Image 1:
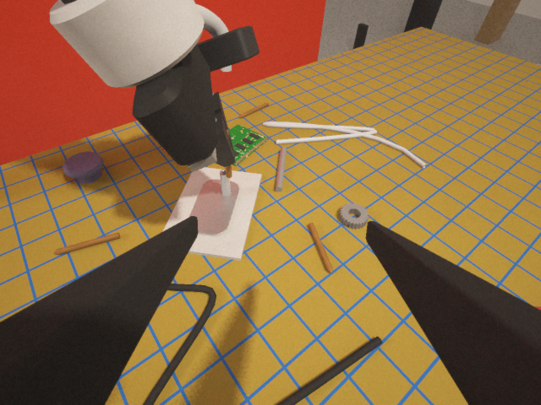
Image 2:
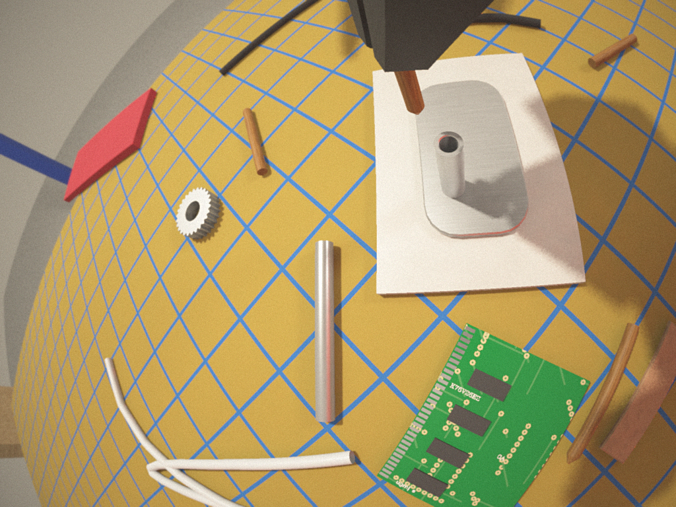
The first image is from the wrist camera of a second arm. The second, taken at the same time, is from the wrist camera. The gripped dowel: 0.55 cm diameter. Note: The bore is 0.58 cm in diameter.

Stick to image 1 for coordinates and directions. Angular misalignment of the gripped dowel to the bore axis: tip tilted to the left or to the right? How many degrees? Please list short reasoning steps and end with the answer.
Tip at (229, 178)
10 mm back along its center line: (228, 170)
If it were straight, that would be at (228, 170)
The difference has a component of 0.0 px to the right
At about 1.12 px/mm, that's 0.0 / 1.12 = 0.0 mm
Its rear end leans asin(0.0 / 10) = 0° that way
=> 0 degrees

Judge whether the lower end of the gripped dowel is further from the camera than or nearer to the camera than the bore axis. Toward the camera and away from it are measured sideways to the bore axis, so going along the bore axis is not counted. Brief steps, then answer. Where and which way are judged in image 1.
Image 1: tip at (229, 178), bore at (224, 172)
Image 2: tip at (417, 113), bore at (448, 143)
Let g be the gap along the axis, d the offset away from image 1's camera, and s the offset to the right in image 1
s ≈ 4.2 mm
In image 1 it looks -5.8 mm out along the axis: 0.75 g + 0.67 d - 0.01 s = -5.8
In image 2 it looks 10.1 mm out along the axis: 0.55 g - 0.78 d - 0.28 s = 10.1
Solving: g = 3.2 mm, d = -12.2 mm
=> Nearer
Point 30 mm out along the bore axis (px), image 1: (221, 147)
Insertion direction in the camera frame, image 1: [-0.03, 0.68, 0.74]
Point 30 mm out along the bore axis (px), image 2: (436, 68)
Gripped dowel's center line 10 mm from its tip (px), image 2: (410, 90)
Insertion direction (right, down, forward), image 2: [0.37, 0.24, 0.90]
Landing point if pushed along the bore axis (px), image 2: (419, 119)
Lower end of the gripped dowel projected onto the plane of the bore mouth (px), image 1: (229, 180)
